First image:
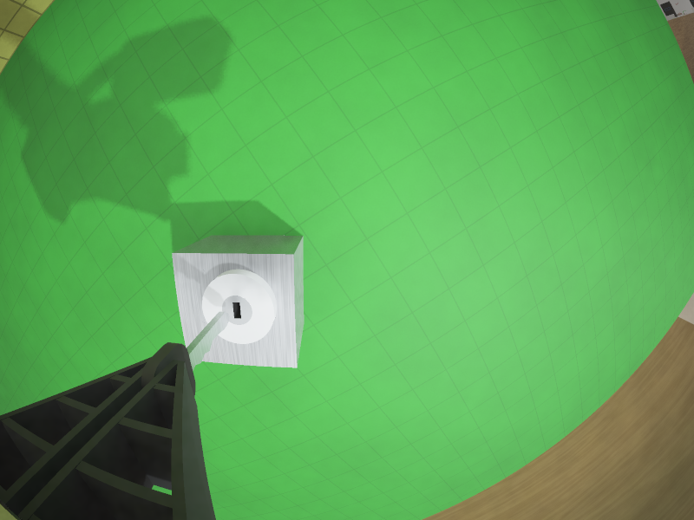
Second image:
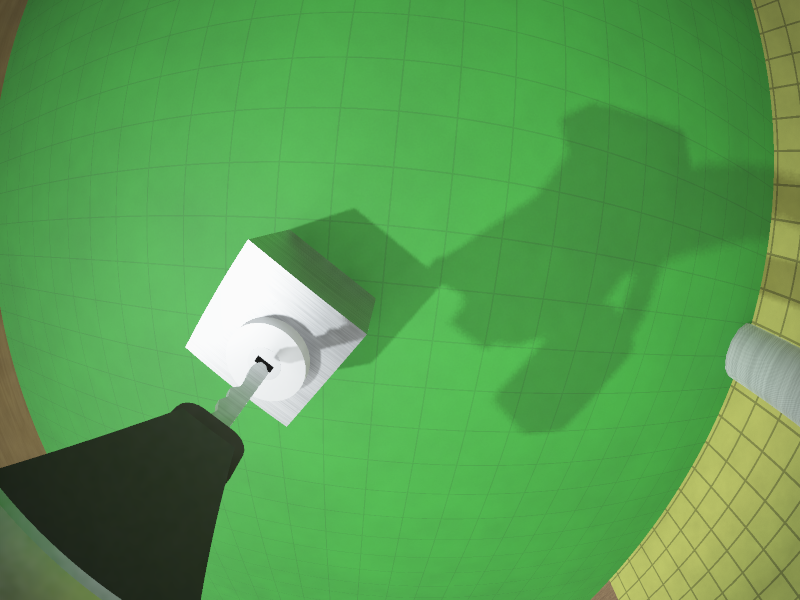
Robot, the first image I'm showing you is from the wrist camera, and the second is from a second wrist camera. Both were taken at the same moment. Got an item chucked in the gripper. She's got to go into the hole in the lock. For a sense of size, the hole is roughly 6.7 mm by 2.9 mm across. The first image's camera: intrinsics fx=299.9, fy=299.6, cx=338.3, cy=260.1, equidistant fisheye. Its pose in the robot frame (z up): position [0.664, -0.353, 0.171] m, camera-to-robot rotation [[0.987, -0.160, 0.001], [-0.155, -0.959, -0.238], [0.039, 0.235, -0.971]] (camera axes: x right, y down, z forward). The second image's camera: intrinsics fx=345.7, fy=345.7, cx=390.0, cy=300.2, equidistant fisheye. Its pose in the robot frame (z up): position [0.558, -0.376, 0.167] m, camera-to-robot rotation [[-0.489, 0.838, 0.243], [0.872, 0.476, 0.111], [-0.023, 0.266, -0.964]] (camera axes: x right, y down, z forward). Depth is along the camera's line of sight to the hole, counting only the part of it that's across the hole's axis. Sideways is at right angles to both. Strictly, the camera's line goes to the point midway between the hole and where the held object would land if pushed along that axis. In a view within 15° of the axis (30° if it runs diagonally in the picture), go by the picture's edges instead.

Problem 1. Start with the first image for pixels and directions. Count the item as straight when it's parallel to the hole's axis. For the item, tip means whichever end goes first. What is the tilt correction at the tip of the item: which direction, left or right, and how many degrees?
Left, 2°
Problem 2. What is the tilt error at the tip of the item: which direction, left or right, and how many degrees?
Right, 2°
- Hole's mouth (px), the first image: [236, 310]
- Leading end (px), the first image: [226, 316]
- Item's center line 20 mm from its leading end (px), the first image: [205, 342]
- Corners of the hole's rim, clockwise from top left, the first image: [232, 302], [239, 302], [241, 318], [234, 318]
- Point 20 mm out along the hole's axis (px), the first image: [220, 334]
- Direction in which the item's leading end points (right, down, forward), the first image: [0.00, -0.24, 0.97]
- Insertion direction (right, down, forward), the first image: [-0.04, -0.23, 0.97]
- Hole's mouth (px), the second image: [264, 364]
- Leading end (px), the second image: [261, 366]
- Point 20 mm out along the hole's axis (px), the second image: [240, 393]
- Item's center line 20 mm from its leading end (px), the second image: [237, 396]
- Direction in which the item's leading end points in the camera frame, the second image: [0.00, -0.24, 0.97]
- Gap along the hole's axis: 6 mm
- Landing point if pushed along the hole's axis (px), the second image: [267, 358]
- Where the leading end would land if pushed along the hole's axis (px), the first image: [230, 310]
